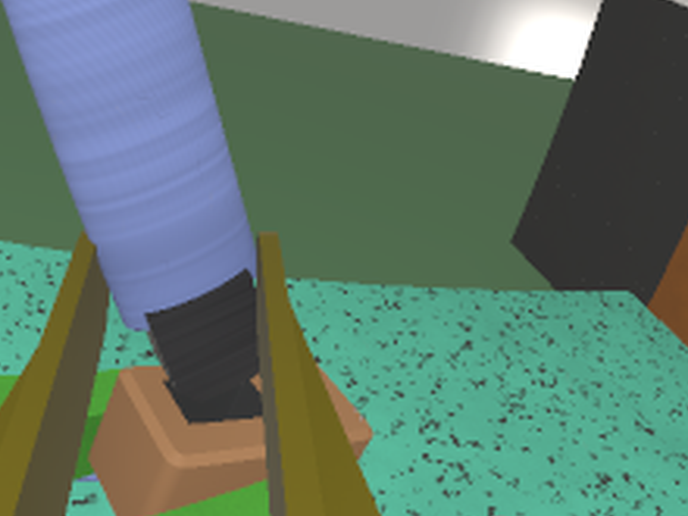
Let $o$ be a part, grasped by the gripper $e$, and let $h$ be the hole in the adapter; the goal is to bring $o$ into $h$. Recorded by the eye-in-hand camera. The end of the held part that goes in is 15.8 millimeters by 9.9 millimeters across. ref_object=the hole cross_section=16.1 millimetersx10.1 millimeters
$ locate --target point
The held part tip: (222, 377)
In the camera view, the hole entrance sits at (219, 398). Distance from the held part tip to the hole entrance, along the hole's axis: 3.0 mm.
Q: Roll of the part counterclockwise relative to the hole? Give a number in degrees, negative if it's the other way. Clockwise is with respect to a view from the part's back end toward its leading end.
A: -3.4
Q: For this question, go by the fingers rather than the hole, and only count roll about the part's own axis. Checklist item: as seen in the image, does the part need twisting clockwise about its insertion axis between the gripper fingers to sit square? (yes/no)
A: Yes
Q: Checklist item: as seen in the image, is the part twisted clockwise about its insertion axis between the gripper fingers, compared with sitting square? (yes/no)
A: No
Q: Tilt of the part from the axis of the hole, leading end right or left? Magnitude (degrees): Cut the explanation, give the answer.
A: right, 28.3 degrees
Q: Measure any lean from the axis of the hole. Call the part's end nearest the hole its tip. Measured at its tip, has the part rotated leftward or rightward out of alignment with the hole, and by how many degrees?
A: Rightward, 28.3°
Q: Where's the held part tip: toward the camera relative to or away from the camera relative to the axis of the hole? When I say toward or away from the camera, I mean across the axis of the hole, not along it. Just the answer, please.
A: away
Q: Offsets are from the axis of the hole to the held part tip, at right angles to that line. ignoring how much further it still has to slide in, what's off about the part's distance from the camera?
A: it's too far
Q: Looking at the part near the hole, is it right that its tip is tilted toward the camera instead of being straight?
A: No
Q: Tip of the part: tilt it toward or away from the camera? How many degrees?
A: Toward, 18.5°
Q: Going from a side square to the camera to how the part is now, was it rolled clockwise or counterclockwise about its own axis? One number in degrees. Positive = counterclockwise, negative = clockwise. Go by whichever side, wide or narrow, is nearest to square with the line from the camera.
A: +10.2
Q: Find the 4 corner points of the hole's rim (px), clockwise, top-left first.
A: (162, 380), (247, 375), (276, 415), (189, 424)
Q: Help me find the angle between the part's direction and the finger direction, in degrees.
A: 81.4 degrees
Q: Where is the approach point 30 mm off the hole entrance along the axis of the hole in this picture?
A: (288, 243)
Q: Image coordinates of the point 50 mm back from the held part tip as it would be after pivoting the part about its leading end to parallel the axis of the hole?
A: (341, 92)
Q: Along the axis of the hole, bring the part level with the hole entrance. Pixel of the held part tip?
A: (215, 391)
